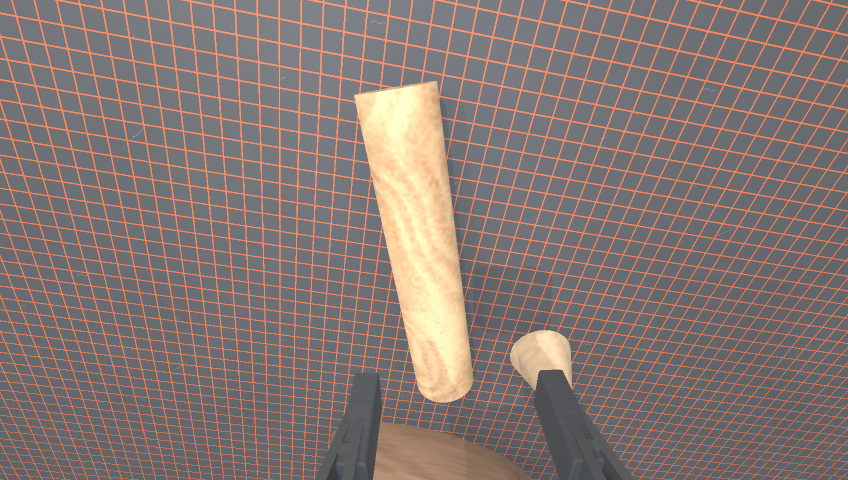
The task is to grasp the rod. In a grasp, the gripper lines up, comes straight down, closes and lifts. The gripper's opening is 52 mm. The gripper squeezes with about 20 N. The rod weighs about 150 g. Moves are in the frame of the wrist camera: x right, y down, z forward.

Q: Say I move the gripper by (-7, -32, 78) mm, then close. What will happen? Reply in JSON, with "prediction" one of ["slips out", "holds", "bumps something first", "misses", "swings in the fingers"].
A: {"prediction": "slips out"}

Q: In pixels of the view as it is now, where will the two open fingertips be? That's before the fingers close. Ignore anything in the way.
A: (386, 272) and (479, 270)

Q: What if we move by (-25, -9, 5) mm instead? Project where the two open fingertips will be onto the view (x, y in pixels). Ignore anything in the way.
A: (310, 358) and (458, 356)
